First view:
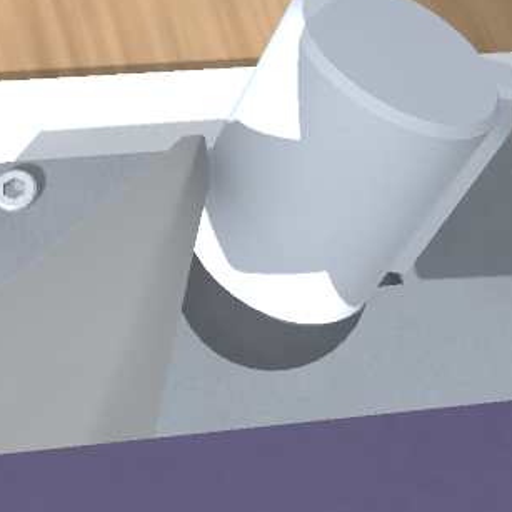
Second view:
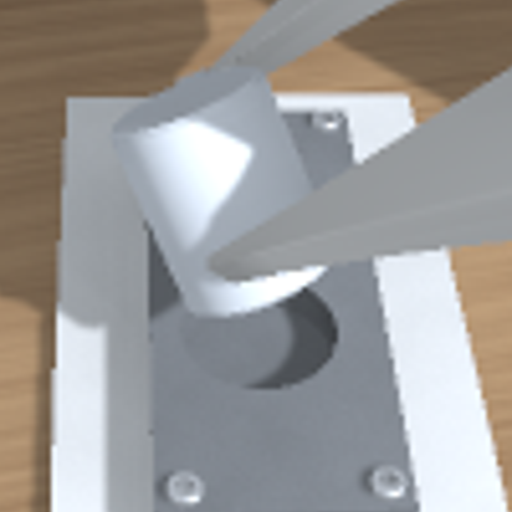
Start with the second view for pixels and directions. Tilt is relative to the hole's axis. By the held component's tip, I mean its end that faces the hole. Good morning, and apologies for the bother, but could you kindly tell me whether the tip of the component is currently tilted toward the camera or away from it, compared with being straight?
Toward
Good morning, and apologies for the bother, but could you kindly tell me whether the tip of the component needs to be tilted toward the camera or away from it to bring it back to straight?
Away
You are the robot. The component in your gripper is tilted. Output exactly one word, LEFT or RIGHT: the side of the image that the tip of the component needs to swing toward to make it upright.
LEFT
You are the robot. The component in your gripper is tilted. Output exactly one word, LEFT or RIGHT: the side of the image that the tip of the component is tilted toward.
RIGHT
